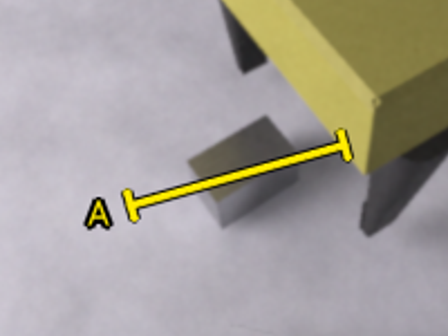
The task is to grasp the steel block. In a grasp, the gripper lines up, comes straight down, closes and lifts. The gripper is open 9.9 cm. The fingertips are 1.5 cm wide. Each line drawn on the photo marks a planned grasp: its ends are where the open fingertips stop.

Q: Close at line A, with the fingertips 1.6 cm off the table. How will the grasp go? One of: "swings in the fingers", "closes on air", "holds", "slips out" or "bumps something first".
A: holds
